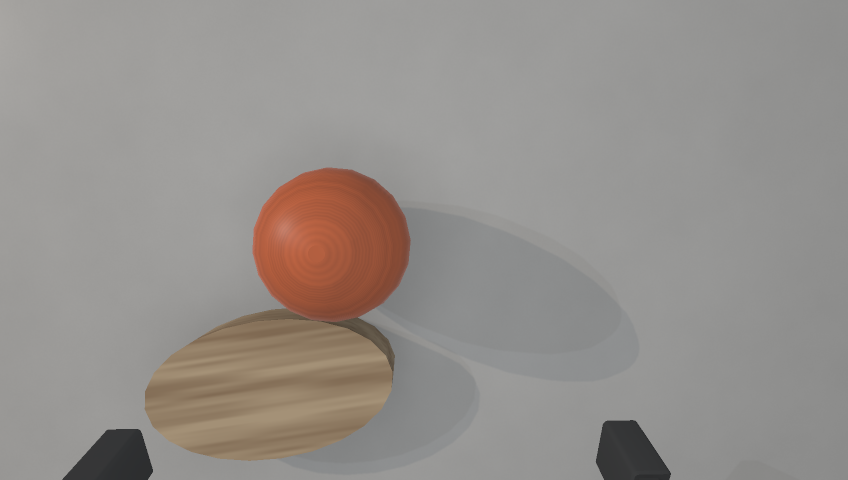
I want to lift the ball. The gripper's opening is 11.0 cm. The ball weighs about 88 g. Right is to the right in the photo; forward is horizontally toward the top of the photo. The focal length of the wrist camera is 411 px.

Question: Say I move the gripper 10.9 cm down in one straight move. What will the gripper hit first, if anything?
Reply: The oval block

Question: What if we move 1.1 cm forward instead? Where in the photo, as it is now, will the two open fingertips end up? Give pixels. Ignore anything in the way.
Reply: [145, 405] and [600, 397]

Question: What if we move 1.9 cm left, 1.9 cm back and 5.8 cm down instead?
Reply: [198, 408] and [482, 404]

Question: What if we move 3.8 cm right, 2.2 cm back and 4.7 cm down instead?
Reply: [341, 430] and [641, 425]

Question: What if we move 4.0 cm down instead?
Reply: [224, 380] and [546, 375]

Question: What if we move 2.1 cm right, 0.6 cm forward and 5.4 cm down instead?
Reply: [298, 348] and [590, 344]

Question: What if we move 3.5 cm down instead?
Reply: [218, 386] and [551, 381]

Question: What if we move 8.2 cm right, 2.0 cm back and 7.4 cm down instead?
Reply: [455, 389] and [706, 385]
